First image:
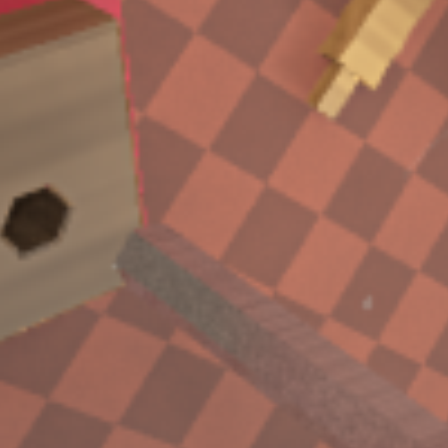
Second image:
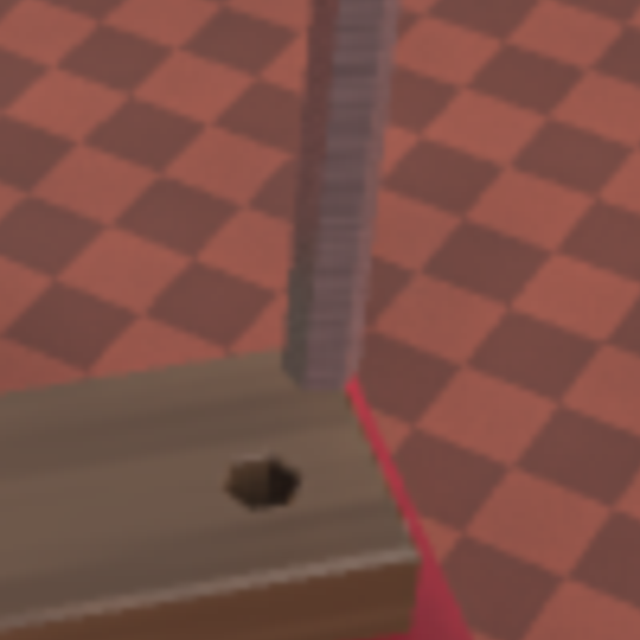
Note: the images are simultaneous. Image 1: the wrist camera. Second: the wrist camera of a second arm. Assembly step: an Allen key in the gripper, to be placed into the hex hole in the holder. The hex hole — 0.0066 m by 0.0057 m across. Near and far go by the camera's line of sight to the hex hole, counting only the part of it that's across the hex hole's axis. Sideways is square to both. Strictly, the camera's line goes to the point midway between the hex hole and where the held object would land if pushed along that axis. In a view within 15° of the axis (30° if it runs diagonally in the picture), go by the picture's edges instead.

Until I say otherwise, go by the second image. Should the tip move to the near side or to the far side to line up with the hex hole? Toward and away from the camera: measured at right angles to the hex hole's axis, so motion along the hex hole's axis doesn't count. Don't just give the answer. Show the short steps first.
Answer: The second image: tip at [320, 371], hex hole at [261, 480]
The first image: tip at [143, 253], hex hole at [37, 221]
Let g be the gap along the axis, d the offset away from the second image's camera, and s the offset to the right in the second image
s ≈ 4.0 mm
In the second image it looks 9.1 mm out along the axis: 0.71 g + 0.7 d - 0.01 s = 9.1
In the first image it looks 8.8 mm out along the axis: 0.59 g - 0.48 d + 0.65 s = 8.8
Solving: g = 11.6 mm, d = 1.3 mm
Answer: Near side
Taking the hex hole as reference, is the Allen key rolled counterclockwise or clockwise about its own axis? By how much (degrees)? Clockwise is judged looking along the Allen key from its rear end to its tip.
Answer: 11° clockwise
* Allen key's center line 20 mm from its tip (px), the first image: [272, 350]
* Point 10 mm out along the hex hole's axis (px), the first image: [90, 263]
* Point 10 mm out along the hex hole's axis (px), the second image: [267, 392]
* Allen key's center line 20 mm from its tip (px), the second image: [339, 169]
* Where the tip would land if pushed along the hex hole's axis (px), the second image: [310, 474]
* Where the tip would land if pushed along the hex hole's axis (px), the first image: [80, 205]
